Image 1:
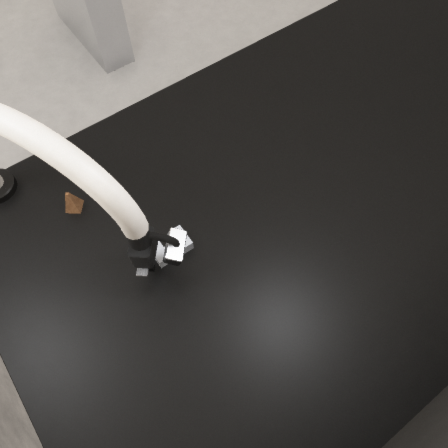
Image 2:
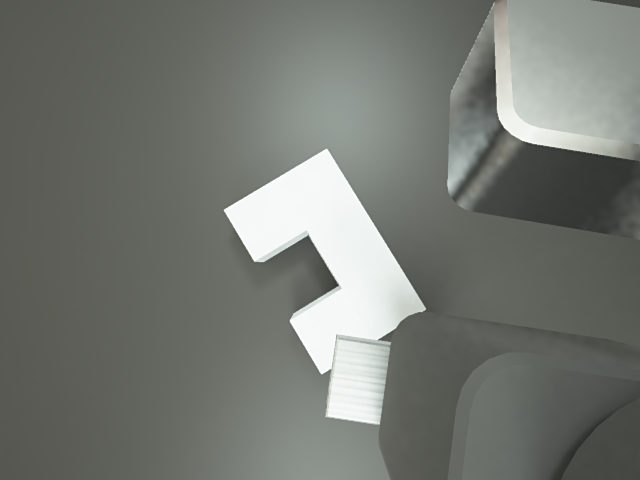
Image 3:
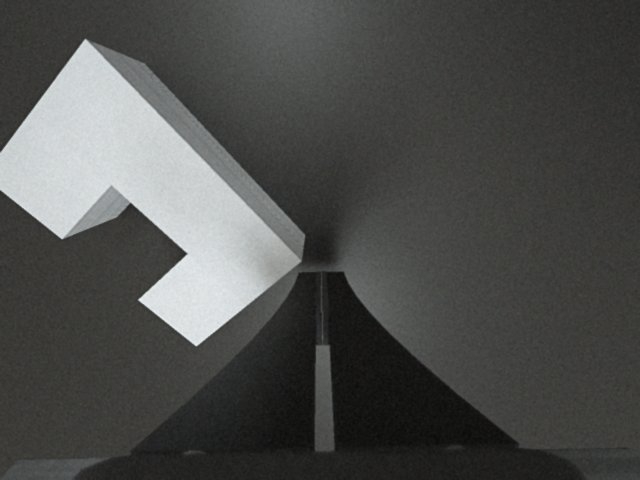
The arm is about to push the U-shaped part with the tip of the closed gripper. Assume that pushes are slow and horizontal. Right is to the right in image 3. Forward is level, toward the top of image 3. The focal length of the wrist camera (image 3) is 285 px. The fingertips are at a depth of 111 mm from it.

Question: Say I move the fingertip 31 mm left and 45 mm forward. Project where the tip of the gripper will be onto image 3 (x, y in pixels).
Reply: (229, 171)

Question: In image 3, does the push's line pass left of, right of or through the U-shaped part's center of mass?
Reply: Right of it

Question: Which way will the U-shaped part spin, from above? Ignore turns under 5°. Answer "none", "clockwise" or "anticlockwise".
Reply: anticlockwise
